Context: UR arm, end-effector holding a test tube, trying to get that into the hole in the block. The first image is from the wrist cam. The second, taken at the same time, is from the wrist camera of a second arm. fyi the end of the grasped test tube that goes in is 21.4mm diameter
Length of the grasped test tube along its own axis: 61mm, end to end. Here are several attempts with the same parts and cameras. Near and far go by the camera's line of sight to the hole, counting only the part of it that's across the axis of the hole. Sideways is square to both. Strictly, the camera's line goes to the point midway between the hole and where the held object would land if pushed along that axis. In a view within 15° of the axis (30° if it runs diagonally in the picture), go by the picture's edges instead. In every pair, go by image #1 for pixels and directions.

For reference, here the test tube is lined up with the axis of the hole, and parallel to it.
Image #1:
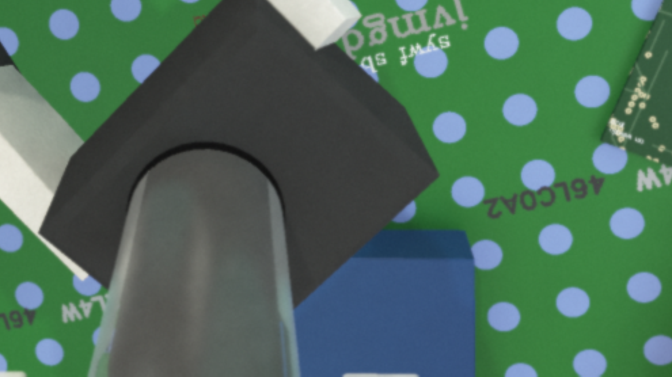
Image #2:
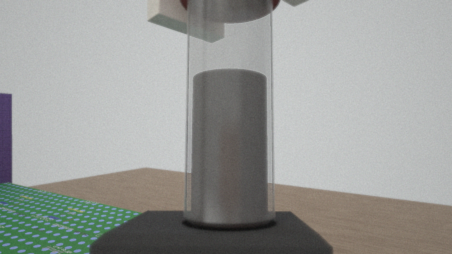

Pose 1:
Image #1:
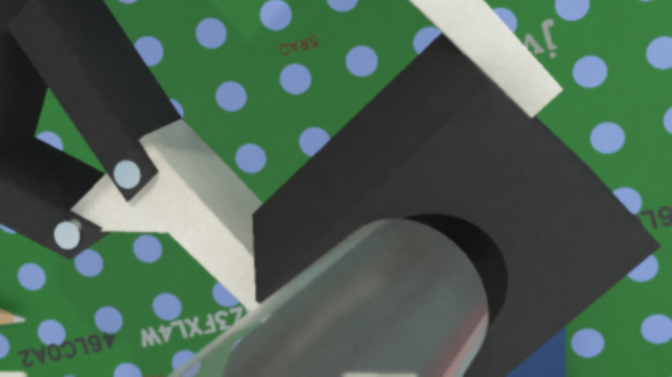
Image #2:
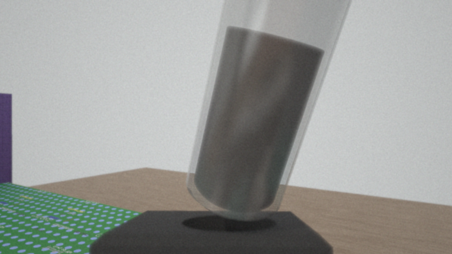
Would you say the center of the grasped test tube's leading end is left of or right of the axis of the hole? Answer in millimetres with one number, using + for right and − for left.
-3

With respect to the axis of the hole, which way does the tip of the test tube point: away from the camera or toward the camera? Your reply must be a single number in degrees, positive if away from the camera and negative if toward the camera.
20

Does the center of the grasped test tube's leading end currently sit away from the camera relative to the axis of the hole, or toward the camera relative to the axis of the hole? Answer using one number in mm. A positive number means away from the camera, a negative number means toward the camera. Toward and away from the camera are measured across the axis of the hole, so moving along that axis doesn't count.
-4

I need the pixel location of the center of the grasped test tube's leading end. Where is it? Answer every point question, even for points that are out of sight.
(408, 295)

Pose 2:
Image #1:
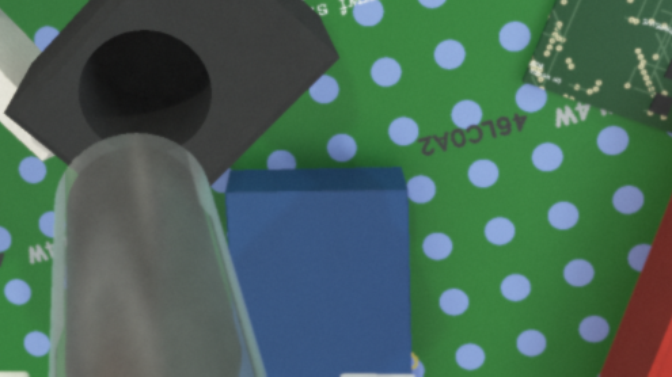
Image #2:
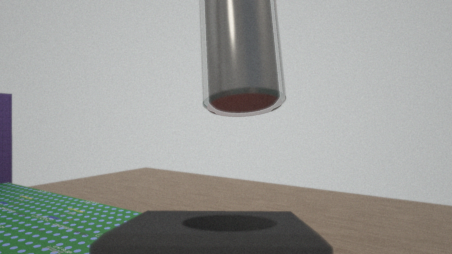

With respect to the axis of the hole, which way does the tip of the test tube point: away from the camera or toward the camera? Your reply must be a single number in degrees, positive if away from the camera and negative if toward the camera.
-1

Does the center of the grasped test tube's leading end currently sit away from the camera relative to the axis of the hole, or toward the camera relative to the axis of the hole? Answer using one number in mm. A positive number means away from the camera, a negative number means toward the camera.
5

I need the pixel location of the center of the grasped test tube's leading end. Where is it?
(132, 200)
